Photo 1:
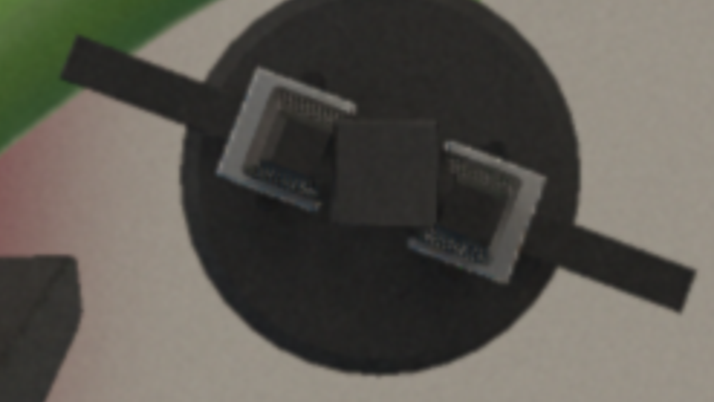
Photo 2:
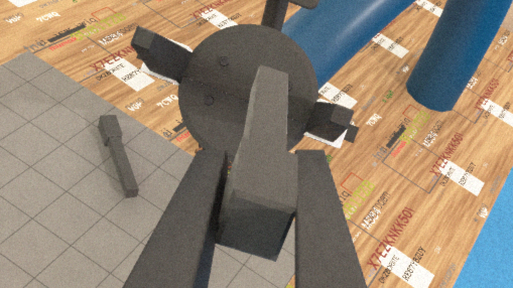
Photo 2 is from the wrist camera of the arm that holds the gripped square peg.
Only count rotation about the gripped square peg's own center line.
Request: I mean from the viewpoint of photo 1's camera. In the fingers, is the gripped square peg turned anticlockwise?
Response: yes

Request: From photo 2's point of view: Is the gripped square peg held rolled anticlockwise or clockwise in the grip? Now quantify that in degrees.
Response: 20° clockwise

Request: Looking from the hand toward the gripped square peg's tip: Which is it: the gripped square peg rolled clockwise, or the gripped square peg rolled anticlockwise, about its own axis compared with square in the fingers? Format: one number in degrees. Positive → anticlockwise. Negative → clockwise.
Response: -20
